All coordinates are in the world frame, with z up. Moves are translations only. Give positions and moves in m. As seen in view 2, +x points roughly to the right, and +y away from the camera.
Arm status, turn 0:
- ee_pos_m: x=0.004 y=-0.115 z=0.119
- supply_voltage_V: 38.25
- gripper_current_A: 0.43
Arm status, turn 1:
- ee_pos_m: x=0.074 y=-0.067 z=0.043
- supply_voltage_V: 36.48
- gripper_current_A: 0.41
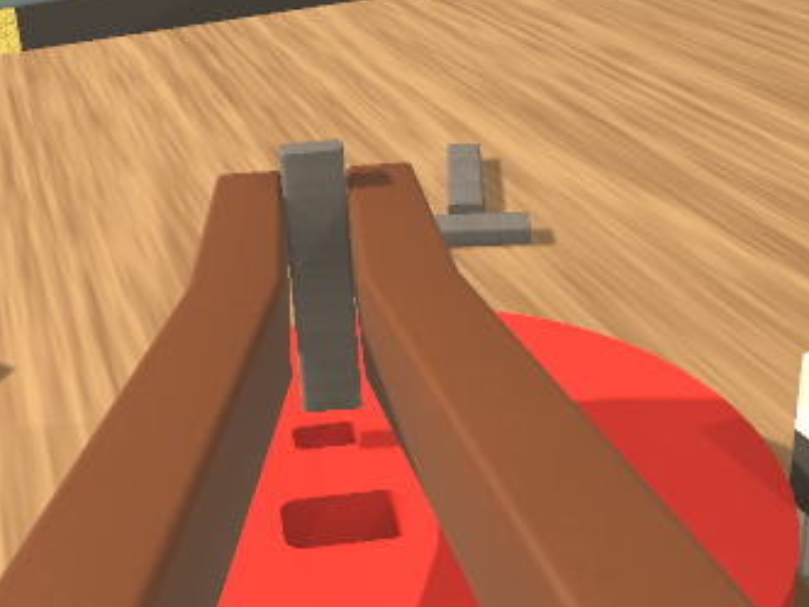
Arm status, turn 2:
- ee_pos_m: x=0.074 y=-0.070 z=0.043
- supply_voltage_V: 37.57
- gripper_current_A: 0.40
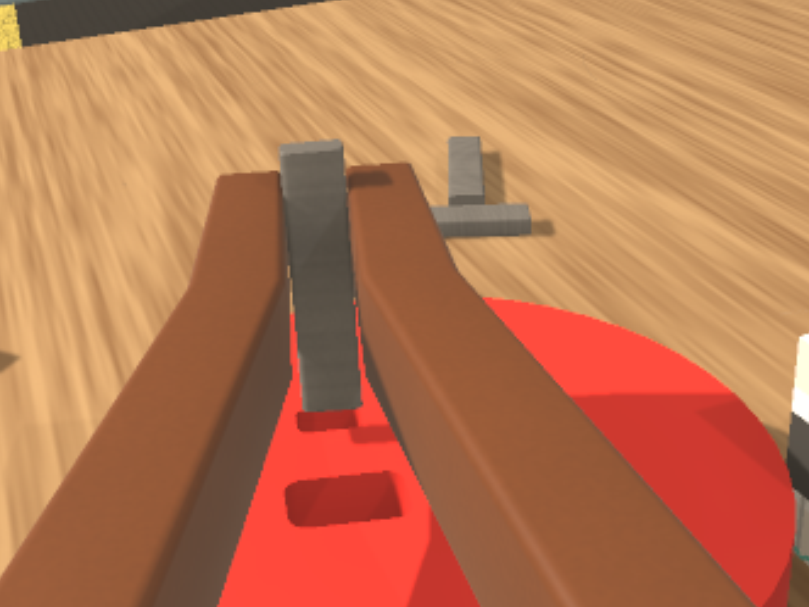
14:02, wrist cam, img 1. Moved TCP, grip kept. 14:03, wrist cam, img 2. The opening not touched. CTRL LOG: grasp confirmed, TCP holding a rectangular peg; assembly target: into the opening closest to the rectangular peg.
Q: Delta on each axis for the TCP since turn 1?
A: x=0.000 y=-0.003 z=0.000
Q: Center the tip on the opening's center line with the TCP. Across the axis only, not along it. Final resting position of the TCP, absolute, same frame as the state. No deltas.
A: x=0.073 y=-0.066 z=0.043
